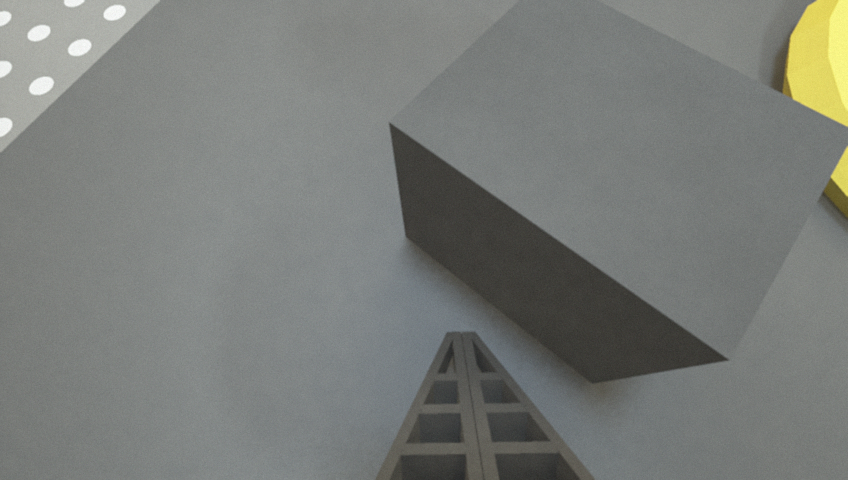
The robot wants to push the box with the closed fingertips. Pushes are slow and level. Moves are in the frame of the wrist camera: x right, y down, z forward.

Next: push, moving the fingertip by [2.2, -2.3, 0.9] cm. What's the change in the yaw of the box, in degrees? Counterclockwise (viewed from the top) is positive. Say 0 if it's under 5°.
0

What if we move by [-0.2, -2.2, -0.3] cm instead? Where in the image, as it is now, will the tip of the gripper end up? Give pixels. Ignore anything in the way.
[454, 272]

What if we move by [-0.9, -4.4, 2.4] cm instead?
[432, 208]

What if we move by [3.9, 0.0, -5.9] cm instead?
[713, 420]

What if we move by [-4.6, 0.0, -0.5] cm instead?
[313, 343]

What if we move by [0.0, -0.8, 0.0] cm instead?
[460, 313]

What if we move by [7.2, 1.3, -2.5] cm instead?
[748, 413]
